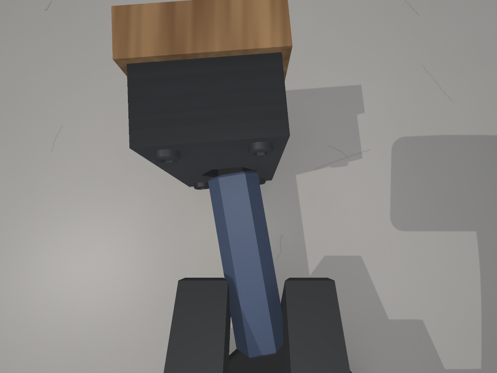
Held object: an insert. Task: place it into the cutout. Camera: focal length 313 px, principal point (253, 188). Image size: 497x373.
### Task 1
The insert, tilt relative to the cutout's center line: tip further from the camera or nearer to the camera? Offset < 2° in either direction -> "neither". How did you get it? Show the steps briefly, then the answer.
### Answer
If it were straight, the insert would be seen about 80° from end-on
It's seen about 85° from end-on
Its rear end leans 85 - 80 = 5° further from the camera, so its tip points nearer to the camera
Answer: Nearer

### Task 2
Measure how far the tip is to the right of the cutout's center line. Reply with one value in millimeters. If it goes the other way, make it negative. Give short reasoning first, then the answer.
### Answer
Tip at (232, 175), cutout at (229, 173)
Gap along the axis ≈ 1.0 mm
Pushed straight in, it lands at (232, 171)
Its miss has a component of 3.2 px to the right
Scale that way ≈ 3.4 px/mm
Offset = 3.2 / 3.4 = 0.9 mm
Answer: 0.9

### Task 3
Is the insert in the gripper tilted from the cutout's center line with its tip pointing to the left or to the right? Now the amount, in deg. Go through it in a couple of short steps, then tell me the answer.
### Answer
Tip at (232, 175)
30 mm back along its center line: (250, 277)
If it were straight, that would be at (240, 280)
The difference has a component of 10.3 px to the right
At about 3.52 px/mm, that's 10.3 / 3.52 = 2.9 mm
Its rear end leans asin(2.9 / 30) = 6° that way, so its tip points to the left
Answer: Left, 6°

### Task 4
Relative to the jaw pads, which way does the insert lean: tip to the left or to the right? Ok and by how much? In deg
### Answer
Left, 10°

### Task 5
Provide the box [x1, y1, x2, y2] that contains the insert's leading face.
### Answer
[211, 171, 253, 178]

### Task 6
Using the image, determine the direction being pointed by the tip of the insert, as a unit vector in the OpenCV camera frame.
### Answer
[-0.17, -0.98, 0.03]

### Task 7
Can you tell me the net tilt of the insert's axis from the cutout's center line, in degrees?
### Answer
7°
